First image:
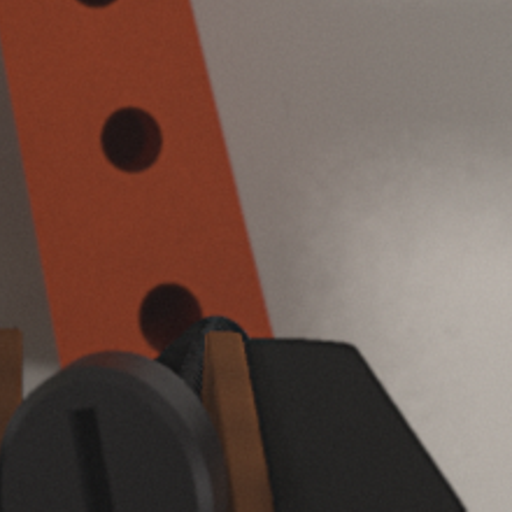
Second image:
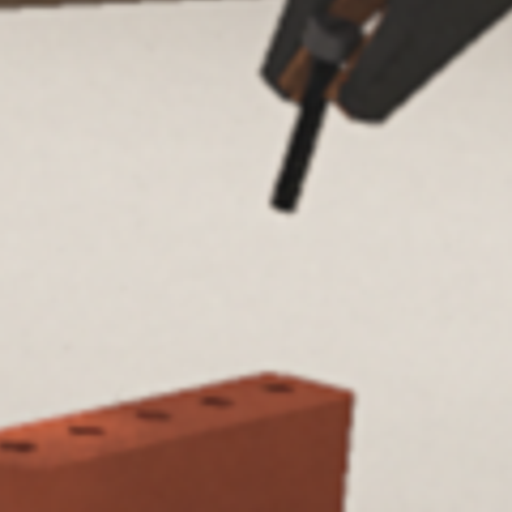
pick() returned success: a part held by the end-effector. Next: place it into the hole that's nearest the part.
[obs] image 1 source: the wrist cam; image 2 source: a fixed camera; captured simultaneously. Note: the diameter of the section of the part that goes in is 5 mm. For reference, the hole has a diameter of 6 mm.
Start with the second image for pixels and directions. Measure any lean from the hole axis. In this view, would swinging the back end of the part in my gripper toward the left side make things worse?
No
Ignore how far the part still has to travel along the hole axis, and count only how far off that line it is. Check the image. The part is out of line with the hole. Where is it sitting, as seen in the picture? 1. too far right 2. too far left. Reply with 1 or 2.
2
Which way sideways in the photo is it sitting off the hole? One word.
left
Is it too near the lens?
Yes
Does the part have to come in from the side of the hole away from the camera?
No
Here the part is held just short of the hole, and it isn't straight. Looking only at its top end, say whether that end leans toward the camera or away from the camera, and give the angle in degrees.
Toward the camera, 13.0°
